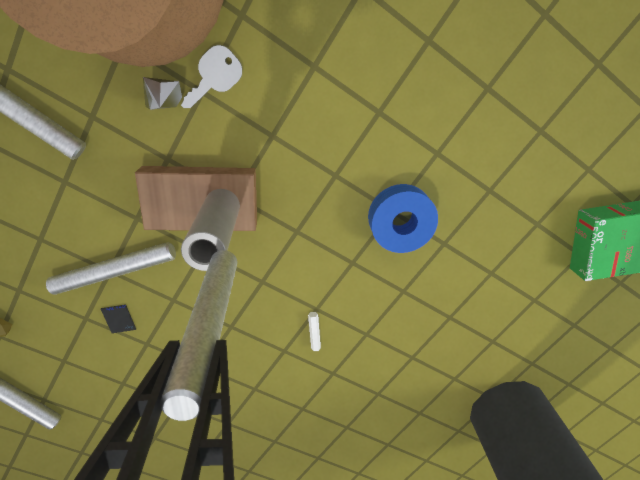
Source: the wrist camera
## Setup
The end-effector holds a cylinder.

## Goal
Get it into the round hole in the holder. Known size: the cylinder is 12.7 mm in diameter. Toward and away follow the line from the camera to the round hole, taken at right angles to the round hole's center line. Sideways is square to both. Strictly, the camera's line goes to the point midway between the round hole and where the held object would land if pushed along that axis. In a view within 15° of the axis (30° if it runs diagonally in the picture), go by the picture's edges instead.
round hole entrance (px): (203, 252)
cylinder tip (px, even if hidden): (224, 260)
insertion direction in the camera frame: [-0.06, -0.44, 0.89]
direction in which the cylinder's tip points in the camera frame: [-0.06, -0.44, 0.89]
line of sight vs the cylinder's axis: 30°
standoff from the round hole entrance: 3.5 mm
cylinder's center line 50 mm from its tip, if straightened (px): (205, 324)
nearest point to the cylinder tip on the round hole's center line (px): (202, 255)
